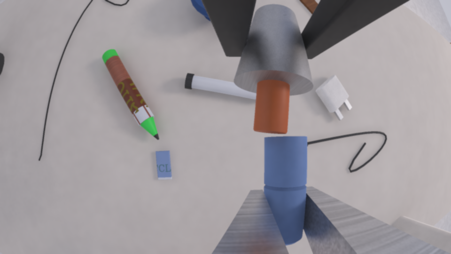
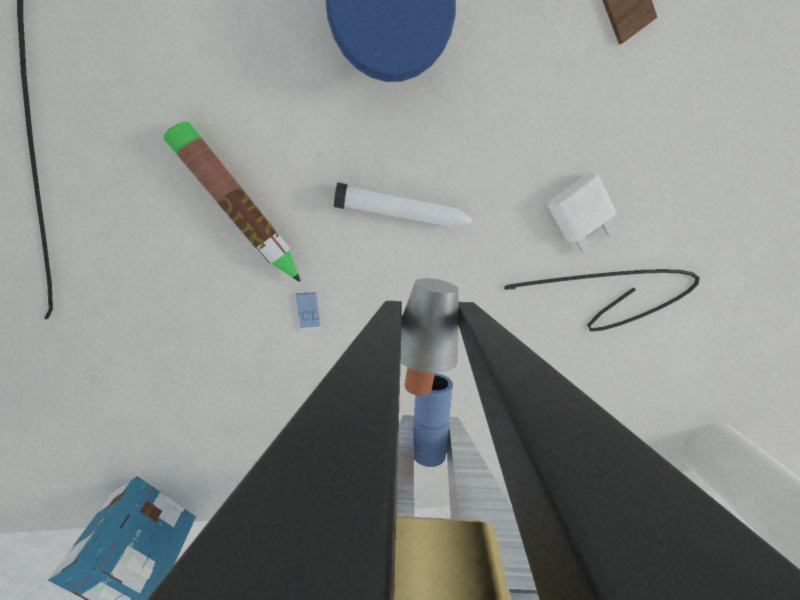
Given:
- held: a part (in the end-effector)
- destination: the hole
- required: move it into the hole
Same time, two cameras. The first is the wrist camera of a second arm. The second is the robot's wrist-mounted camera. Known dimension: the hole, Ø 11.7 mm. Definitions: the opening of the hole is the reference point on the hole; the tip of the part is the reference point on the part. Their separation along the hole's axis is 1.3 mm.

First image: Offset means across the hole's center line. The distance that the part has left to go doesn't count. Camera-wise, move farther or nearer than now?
Farther
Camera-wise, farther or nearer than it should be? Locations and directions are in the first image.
Nearer
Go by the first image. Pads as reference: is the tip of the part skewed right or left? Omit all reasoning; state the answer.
Left
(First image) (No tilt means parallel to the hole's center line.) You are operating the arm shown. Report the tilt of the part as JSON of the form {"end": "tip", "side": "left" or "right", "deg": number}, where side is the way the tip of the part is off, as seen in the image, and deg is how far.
{"end": "tip", "side": "left", "deg": 6}
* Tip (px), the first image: (270, 132)
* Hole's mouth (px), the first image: (285, 137)
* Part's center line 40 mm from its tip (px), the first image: (275, 24)
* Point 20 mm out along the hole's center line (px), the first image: (283, 82)
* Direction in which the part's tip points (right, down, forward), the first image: [-0.10, 0.99, -0.07]
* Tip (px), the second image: (417, 388)
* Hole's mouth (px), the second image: (434, 382)
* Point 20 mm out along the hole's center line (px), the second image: (437, 338)
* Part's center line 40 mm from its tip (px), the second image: (435, 294)
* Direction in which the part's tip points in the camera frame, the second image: [-0.14, 0.93, 0.35]
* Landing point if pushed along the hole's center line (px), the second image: (417, 390)
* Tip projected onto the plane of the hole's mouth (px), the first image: (270, 136)
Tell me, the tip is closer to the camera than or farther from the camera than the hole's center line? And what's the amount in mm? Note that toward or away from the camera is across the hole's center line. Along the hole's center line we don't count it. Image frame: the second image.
Closer, 7.3 mm
